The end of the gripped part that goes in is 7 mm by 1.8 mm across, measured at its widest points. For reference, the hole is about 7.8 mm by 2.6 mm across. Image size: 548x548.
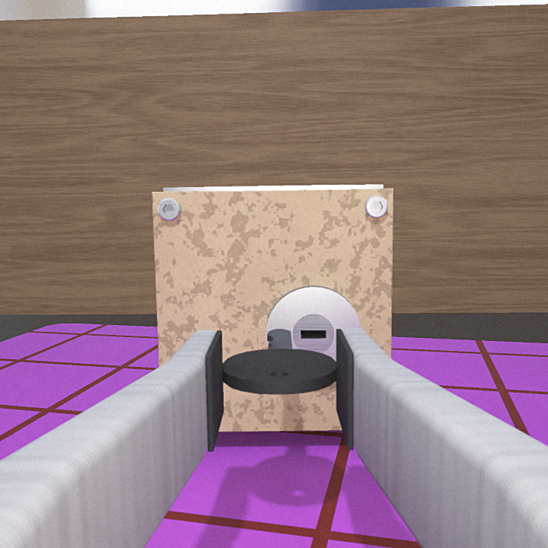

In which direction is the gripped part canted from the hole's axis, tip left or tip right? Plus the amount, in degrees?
0 degrees
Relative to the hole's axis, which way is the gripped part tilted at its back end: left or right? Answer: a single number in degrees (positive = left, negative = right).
0
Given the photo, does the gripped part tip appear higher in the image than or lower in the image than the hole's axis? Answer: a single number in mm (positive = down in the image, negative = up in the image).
-1.4
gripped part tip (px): (279, 331)
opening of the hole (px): (313, 334)
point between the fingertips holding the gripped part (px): (279, 370)
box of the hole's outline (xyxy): [300, 330, 325, 338]
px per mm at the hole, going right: 3.2
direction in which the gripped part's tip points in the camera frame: [0.01, -0.13, 0.99]
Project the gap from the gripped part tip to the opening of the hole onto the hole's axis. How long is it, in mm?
Can't tell exactly when looking along the axis: about 0 to 11 mm. A look from the side would help.
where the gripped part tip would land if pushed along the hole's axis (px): (279, 329)
